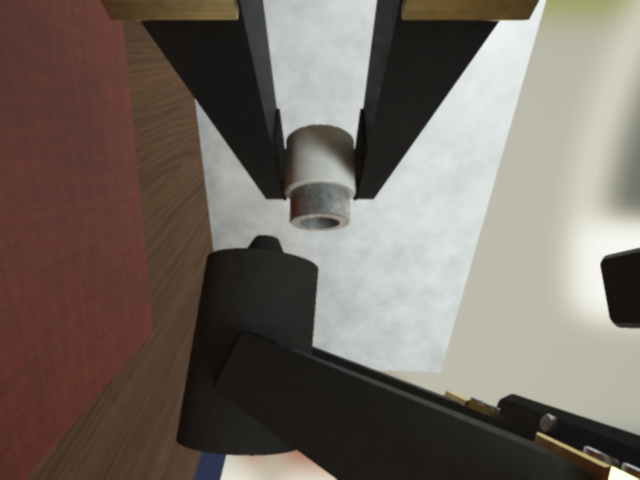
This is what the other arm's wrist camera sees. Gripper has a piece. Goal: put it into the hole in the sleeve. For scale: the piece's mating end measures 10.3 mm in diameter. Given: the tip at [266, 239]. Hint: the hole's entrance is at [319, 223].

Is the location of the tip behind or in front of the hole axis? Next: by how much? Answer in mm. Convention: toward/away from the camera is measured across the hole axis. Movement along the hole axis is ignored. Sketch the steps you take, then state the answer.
Tip at [266, 239], hole at [319, 223]
Gap along the axis ≈ 4.7 mm
Pushed straight in, it lands at [267, 221]
Its miss has a component of 0.4 px toward the viewer
Scale that way ≈ 1.1 px/mm
Offset = 0.4 / 1.1 = 0.4 mm
Answer: 0.4 mm in front
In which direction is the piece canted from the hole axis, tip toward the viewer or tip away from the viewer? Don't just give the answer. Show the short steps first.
Tip at [266, 239]
30 mm back along its center line: [252, 360]
If it were straight, that would be at [262, 360]
The difference has a component of 1.3 px toward the viewer
At about 0.53 px/mm, that's 1.3 / 0.53 = 2.5 mm
Its back end leans asin(2.5 / 30) = 5° that way, so its tip points away from the viewer
Answer: Away
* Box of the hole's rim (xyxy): [300, 217, 339, 228]
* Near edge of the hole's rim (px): [321, 217]
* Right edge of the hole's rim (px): [339, 223]
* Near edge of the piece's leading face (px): [266, 235]
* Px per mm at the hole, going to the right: 3.7
